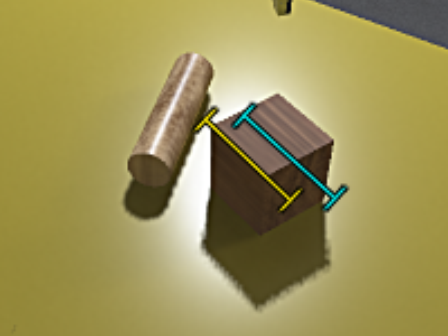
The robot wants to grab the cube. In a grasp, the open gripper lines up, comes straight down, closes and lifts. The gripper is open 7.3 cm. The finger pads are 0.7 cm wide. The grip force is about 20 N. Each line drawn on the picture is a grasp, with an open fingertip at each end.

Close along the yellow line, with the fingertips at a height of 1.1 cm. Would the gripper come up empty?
Yes.
